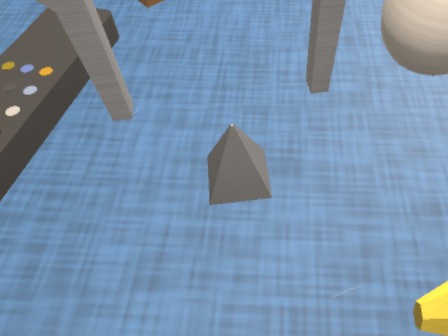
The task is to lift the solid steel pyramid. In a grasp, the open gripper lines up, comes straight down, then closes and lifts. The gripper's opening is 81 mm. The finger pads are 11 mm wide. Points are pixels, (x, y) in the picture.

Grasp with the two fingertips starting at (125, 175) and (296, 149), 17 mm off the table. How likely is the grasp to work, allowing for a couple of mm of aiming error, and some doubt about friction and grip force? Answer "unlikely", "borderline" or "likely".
likely
